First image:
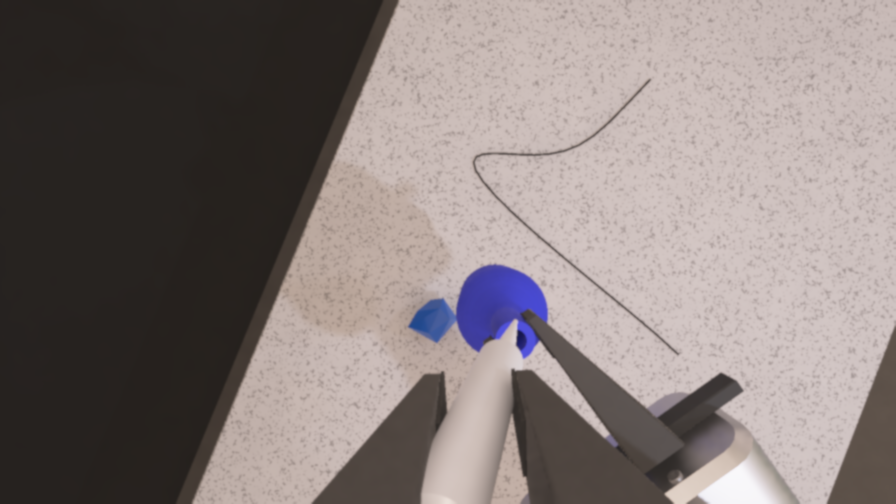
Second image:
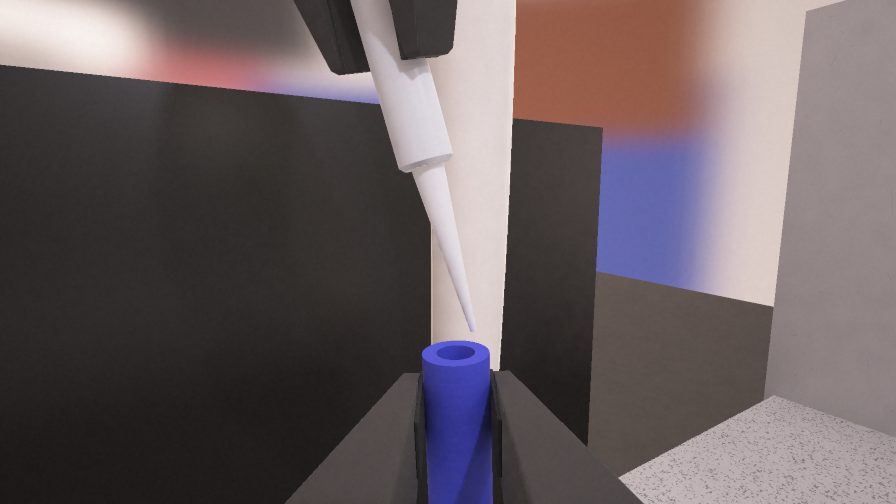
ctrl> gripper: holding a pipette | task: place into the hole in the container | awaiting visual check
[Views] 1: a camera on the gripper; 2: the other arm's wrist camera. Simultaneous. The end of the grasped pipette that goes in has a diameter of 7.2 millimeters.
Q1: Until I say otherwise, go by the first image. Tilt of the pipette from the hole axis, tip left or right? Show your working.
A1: Tip at [515, 321]
50 mm back along its center line: [494, 377]
If it were straight, that would be at [536, 353]
The difference has a component of 41.2 px left
At about 4.14 px/mm, that's 41.2 / 4.14 = 10.0 mm
Its rear end leans asin(10.0 / 50) = 12° that way, so its tip points right
Answer: right
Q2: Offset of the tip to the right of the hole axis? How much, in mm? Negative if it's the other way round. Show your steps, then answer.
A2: Tip at [515, 321], hole at [515, 340]
Gap along the axis ≈ 2.5 mm
Pushed straight in, it lands at [514, 320]
Its miss has a component of 0.8 px left
Scale that way ≈ 2.79 px/mm
Offset = 0.8 / 2.79 = 0.3 mm
Answer: -0.3
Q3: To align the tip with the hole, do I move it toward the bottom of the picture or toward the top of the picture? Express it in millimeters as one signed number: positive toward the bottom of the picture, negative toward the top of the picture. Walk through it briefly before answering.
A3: Tip at [515, 321], hole at [515, 340]
Gap along the axis ≈ 2.5 mm
Pushed straight in, it lands at [514, 320]
Its miss has a component of 20.5 px toward the top of the picture
Scale that way ≈ 2.77 px/mm
Offset = 20.5 / 2.77 = 7.4 mm
Answer: +7.4
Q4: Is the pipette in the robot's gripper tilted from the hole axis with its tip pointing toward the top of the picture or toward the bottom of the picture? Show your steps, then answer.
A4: Tip at [515, 321]
50 mm back along its center line: [494, 377]
If it were straight, that would be at [536, 353]
The difference has a component of 25.8 px toward the bottom of the picture
At about 4.12 px/mm, that's 25.8 / 4.12 = 6.3 mm
Its rear end leans asin(6.3 / 50) = 7° that way, so its tip points toward the top of the picture
Answer: up
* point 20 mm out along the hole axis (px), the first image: [521, 353]
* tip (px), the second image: [473, 330]
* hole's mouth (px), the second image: [455, 352]
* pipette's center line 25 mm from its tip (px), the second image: [443, 224]
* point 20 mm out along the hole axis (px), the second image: [452, 259]
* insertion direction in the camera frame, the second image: [0.03, 0.99, 0.15]
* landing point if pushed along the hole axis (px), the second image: [473, 341]
